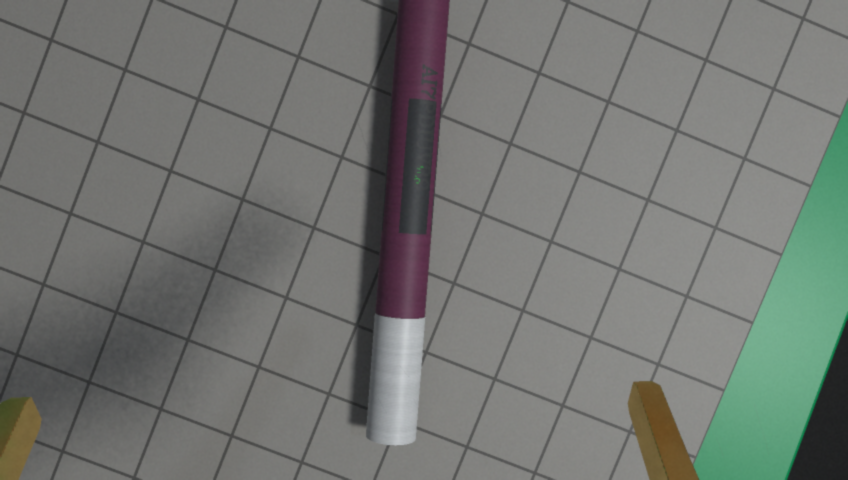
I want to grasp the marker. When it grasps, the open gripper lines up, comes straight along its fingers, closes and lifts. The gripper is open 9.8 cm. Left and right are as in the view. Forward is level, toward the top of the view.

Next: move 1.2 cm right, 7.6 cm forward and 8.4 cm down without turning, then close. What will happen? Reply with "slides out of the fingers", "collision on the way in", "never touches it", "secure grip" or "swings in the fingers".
never touches it

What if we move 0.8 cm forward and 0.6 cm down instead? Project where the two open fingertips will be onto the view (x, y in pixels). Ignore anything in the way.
(51, 352) and (620, 338)

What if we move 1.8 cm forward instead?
(33, 299) and (632, 286)

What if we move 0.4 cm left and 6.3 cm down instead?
(138, 336) and (537, 327)

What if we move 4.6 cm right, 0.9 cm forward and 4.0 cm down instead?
(335, 313) and (779, 303)

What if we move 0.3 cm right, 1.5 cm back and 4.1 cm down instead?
(139, 425) and (587, 413)

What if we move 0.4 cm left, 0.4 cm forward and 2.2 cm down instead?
(67, 354) and (577, 342)
